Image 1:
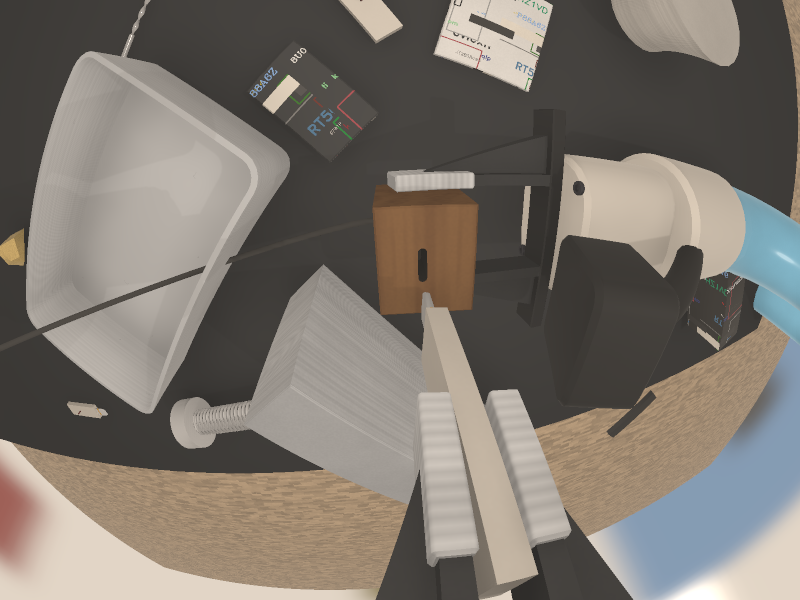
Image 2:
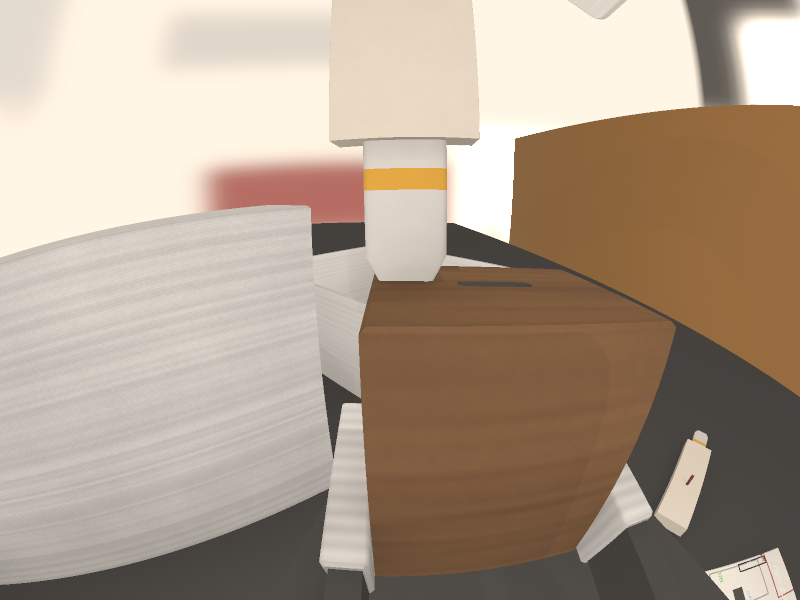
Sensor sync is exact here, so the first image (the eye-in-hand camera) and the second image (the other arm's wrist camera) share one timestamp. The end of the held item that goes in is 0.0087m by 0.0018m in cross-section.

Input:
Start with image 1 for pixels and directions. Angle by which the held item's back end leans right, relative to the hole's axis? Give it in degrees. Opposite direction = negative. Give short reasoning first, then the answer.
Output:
Leading end at (424,302)
50 mm back along its center line: (469,470)
If it were straight, that would be at (459,468)
The difference has a component of 9.7 px right
At about 6.75 px/mm, that's 9.7 / 6.75 = 1.4 mm
Its back end leans asin(1.4 / 50) = 2° that way, so its leading end points left
Answer: 2
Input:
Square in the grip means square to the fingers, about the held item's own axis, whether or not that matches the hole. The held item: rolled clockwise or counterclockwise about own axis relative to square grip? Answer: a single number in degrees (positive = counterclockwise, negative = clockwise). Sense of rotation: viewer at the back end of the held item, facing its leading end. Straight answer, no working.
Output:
0
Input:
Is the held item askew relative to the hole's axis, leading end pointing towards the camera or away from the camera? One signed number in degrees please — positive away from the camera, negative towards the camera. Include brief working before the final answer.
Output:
Leading end at (424,302)
50 mm back along its center line: (469,470)
If it were straight, that would be at (459,468)
The difference has a component of 4.6 px away from the camera
At about 3.15 px/mm, that's 4.6 / 3.15 = 1.5 mm
Its back end leans asin(1.5 / 50) = 2° that way, so its leading end points towards the camera
Answer: -2
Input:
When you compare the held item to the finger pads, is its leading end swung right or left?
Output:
Left
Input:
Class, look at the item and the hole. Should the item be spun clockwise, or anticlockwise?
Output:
anticlockwise
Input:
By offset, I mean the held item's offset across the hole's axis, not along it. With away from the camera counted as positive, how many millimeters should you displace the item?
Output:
-10.2 mm
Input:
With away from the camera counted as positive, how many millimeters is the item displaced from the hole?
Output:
10.2 mm
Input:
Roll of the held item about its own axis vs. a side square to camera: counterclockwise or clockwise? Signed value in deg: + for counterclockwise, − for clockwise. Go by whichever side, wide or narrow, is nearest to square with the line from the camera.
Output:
-18
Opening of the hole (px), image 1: (422,265)
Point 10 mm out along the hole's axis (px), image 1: (427,282)
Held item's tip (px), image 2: (406,279)
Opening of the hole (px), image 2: (495,284)
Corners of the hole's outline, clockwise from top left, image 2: (455,281), (527,282), (535,287), (459,286)
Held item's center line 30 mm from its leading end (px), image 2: (402,19)
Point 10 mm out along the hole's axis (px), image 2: (500,196)
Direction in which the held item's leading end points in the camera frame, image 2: [0.01, 0.95, 0.32]
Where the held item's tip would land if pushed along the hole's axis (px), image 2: (405,283)
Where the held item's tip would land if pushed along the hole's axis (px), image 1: (424,301)
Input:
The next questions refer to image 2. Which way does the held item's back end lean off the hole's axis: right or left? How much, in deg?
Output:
Left, 1°
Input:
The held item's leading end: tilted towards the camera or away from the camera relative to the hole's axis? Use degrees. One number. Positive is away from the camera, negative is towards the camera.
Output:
2
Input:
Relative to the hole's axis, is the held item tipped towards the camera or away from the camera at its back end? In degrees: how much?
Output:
Towards, 2°
